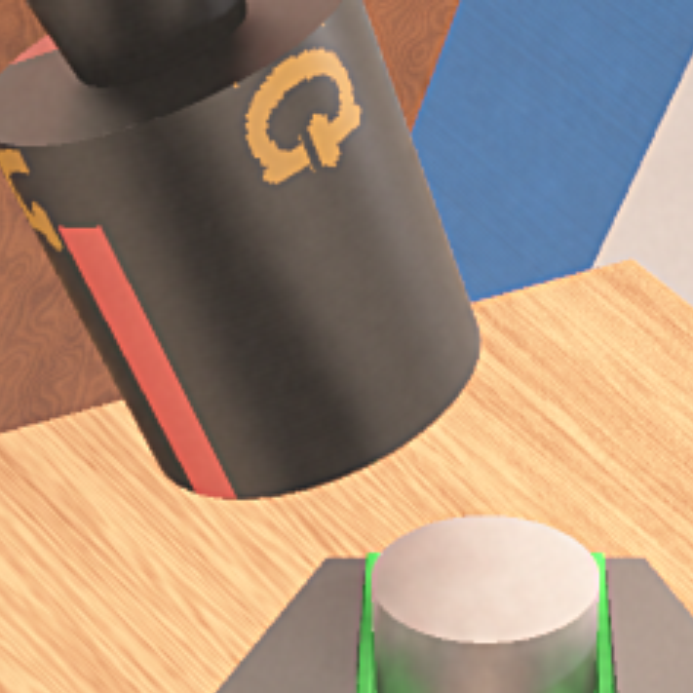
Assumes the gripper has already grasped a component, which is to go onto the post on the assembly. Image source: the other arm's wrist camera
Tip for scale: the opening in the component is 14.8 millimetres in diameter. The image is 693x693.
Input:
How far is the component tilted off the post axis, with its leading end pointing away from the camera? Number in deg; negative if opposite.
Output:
3.8
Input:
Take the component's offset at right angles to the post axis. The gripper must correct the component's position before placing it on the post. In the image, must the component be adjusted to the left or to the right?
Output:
To the right
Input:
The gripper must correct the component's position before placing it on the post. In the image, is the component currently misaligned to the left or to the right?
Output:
To the left
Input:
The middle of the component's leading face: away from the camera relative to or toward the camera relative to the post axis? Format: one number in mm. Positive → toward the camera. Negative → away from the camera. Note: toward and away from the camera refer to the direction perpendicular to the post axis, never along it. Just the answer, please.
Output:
-12.7
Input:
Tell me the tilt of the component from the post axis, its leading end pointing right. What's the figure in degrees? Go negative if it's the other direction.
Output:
17.6
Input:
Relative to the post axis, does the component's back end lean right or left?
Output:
Left
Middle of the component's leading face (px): [317, 392]
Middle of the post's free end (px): [485, 576]
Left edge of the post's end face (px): [370, 579]
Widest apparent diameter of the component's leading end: 348 px
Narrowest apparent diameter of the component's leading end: 170 px
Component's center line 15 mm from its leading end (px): [223, 179]
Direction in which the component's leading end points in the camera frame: [0.30, 0.70, 0.65]
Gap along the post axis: 5.9 mm
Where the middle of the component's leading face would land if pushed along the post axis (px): [322, 473]
